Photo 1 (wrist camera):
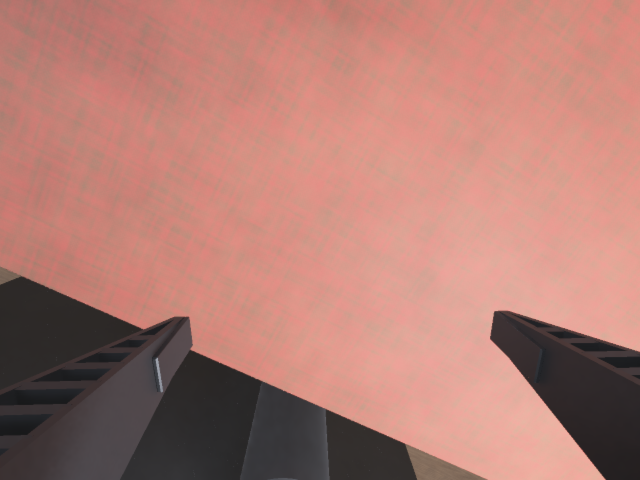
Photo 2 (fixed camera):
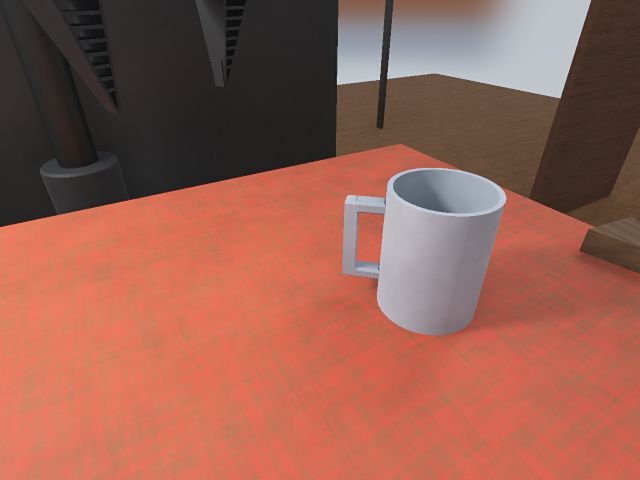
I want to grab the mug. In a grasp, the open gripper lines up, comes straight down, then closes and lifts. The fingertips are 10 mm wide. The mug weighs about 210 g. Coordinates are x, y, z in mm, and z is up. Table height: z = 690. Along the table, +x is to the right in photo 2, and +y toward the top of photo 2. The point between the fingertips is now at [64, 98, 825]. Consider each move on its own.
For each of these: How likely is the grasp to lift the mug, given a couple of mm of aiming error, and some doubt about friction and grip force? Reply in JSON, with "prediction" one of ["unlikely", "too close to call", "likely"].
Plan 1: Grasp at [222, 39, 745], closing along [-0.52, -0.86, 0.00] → {"prediction": "likely"}
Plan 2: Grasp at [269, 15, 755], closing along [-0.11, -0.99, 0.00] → {"prediction": "likely"}
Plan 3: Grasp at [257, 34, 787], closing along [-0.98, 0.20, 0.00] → {"prediction": "unlikely"}
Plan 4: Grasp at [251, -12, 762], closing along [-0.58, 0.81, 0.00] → {"prediction": "unlikely"}
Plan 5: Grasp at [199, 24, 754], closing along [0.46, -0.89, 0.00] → {"prediction": "too close to call"}
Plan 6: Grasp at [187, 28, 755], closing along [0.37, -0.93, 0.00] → {"prediction": "unlikely"}
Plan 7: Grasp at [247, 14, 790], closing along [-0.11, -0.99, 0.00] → {"prediction": "unlikely"}
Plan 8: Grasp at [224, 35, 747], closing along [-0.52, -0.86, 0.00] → {"prediction": "likely"}
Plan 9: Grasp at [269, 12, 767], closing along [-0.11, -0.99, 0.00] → {"prediction": "likely"}
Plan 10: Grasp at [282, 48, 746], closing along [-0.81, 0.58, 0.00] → {"prediction": "unlikely"}
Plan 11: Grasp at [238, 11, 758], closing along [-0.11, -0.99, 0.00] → {"prediction": "likely"}
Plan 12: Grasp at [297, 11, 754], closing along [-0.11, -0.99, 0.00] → {"prediction": "unlikely"}
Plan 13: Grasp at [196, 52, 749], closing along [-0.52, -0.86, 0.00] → {"prediction": "unlikely"}
